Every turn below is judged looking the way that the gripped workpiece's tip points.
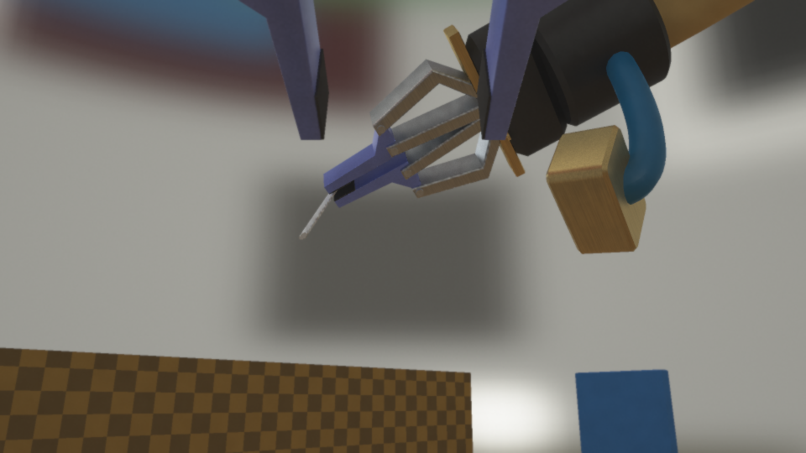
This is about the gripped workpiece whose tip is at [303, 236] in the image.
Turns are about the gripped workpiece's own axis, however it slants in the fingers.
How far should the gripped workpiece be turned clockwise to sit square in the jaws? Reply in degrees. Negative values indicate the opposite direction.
-23
